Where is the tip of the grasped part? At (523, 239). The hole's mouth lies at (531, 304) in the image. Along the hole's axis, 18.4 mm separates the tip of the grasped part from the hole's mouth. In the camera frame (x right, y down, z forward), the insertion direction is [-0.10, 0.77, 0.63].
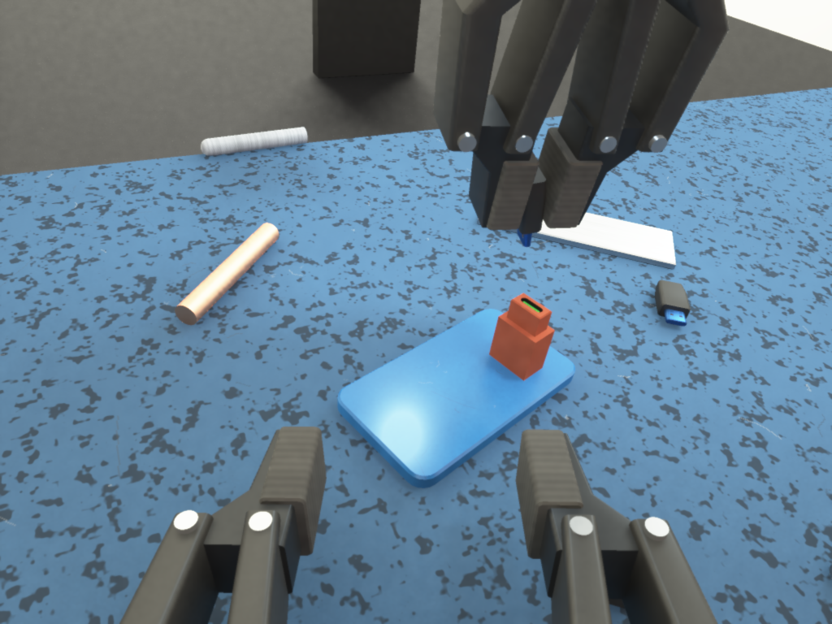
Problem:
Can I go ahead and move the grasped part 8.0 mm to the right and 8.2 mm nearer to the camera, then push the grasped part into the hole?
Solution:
No. Tilt the grasped part's top 6° to the right and 10° further from the camera, pivoting on its lower end. Roll it 31° anticlockwise, as seen from its top. Then make that move, and slide it straight in.

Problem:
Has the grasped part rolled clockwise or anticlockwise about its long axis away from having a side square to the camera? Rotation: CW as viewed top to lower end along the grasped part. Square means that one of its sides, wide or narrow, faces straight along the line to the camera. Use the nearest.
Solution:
Anticlockwise
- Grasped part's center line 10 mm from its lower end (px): (526, 214)
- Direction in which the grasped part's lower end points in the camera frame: [0.05, 0.67, 0.74]
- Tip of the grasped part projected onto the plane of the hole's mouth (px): (512, 285)
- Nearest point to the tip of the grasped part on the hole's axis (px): (545, 258)
